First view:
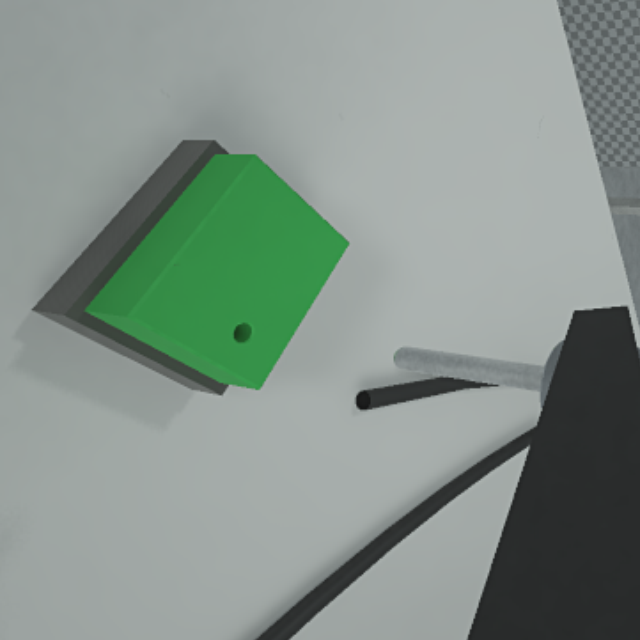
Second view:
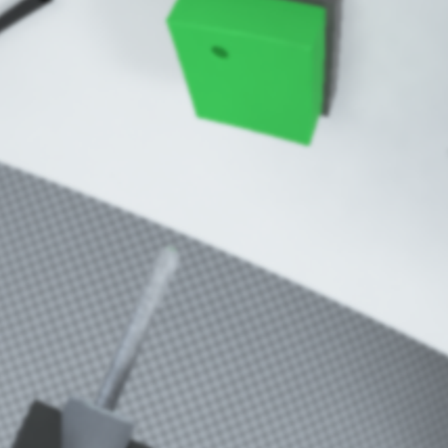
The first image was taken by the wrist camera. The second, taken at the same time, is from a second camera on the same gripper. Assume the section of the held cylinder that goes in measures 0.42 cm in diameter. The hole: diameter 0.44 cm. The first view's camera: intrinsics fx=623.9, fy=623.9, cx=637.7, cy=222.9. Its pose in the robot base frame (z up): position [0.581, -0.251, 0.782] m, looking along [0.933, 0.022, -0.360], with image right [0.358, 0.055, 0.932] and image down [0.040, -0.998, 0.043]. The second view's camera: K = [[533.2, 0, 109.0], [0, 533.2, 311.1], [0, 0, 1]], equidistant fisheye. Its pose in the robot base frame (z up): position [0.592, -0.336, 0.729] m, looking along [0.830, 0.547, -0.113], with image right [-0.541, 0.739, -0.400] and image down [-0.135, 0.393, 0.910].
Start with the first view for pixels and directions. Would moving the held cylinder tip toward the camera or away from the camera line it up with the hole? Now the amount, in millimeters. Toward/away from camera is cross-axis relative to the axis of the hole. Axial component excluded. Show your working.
The first view: tip at (396,356), hole at (243,332)
The second view: tip at (172,248), hole at (219,53)
Let g be the gap along the axis, d the offset away from the first view's camera, and s the offset downward in the first view
s ≈ 0.1 mm
In the first view it looks 24.4 mm out along the axis: 0.62 g + 0.79 d = 24.4
In the second view it looks 7.1 mm across the axis (right is positive): -0.74 d - 0.67 s = 7.1
Solving: g = 51.7 mm, d = -9.7 mm
Answer: away, 9.7 mm
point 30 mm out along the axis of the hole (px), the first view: (345,348)
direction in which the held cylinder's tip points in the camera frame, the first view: [-0.93, -0.04, 0.36]
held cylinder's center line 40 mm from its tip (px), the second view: (90,438)
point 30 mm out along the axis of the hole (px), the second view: (175,153)
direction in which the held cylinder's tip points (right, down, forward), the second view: [0.40, -0.91, 0.11]
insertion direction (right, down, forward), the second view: [0.40, -0.91, 0.11]
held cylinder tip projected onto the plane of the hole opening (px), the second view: (254,51)
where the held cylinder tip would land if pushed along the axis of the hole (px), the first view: (202,327)
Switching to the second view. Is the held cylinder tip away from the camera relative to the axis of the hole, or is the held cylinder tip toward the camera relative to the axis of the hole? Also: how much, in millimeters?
toward, 6.4 mm
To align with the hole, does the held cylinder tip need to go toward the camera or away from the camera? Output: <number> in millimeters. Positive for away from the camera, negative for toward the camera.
6.4
